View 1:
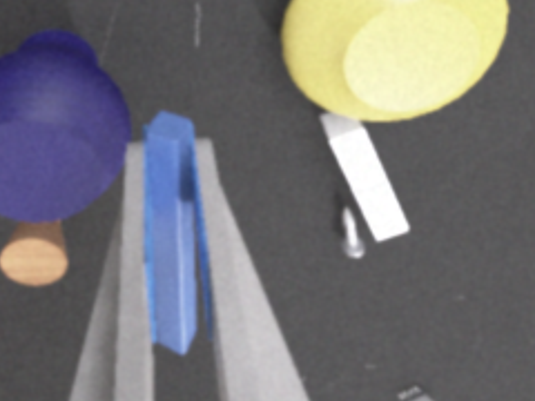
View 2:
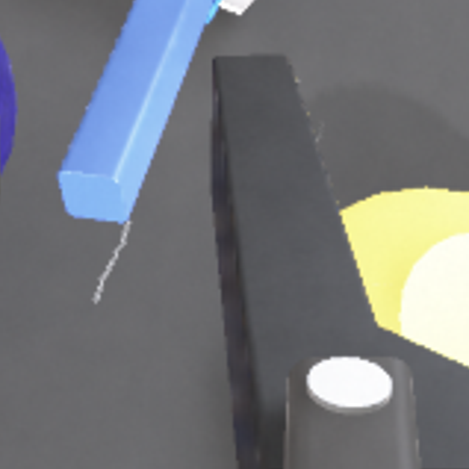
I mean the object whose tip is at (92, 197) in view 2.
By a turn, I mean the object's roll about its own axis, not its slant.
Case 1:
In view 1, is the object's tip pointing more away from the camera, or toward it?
Away
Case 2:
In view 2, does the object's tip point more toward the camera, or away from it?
Toward
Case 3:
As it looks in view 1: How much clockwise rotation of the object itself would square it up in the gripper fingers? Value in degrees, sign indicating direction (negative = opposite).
-29
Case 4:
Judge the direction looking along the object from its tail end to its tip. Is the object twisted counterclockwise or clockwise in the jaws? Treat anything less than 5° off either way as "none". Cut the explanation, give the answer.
Clockwise
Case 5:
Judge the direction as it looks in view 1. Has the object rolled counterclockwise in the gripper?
No
